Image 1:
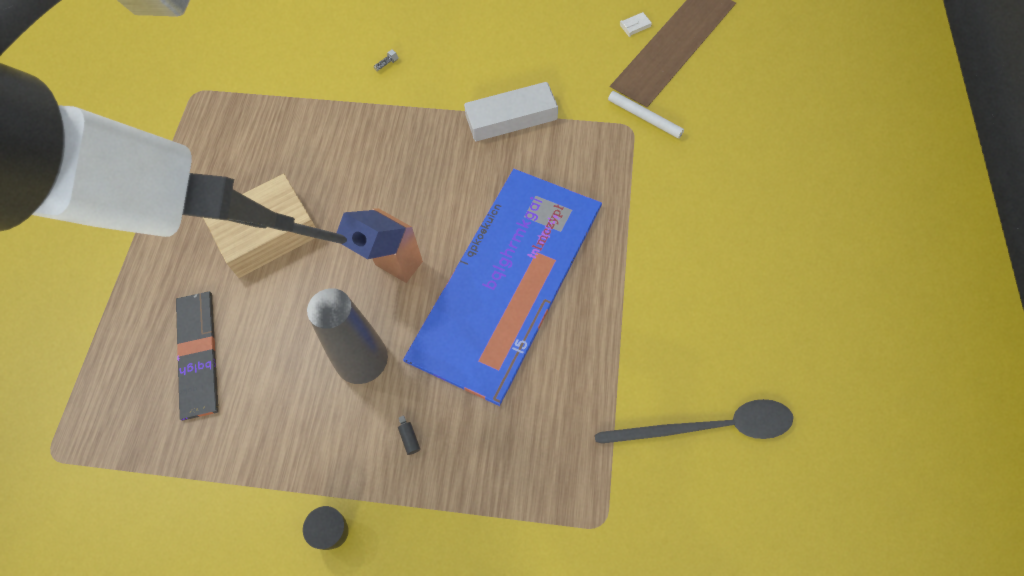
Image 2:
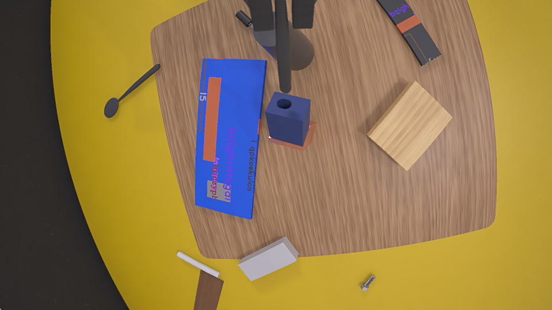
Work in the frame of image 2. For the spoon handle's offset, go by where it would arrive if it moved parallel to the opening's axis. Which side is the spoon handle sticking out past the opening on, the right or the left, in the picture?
right

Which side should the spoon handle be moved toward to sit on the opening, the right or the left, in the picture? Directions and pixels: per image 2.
left

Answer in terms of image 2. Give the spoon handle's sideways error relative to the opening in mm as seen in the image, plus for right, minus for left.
+1.9 mm

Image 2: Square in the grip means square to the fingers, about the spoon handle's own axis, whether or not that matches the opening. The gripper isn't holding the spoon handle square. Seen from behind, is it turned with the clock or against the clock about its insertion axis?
It's turned with the clock.

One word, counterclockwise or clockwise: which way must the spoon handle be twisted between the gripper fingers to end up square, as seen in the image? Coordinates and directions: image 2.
counterclockwise

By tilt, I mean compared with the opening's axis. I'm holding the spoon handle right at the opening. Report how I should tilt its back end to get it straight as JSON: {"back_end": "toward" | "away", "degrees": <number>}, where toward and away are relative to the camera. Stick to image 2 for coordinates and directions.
{"back_end": "away", "degrees": 12}

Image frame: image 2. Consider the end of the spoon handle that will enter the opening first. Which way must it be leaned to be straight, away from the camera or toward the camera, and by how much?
Toward the camera, 12°
